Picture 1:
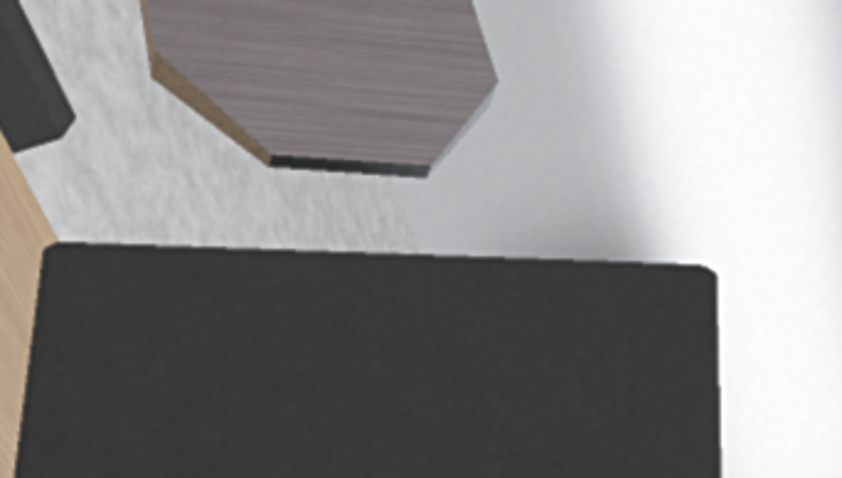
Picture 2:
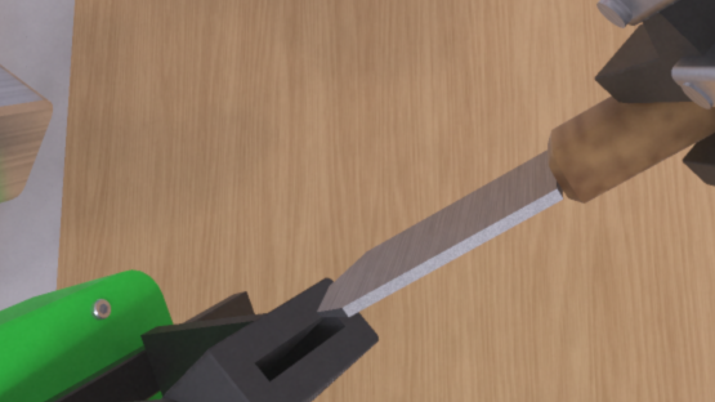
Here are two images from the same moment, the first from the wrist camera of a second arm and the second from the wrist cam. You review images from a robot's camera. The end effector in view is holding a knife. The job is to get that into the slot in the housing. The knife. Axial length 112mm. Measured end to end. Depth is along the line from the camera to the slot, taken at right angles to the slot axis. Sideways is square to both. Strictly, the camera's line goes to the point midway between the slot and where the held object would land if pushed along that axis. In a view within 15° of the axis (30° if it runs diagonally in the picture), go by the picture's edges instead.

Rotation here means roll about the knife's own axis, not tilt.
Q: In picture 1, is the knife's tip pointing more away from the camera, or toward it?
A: Toward

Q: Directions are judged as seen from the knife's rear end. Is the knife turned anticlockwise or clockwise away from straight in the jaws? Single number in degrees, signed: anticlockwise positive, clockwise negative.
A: 1

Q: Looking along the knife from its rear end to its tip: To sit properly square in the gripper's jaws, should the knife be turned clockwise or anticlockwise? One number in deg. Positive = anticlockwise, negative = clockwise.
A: -1

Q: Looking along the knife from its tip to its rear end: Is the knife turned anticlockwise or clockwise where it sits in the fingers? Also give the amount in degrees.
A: Clockwise, 1°
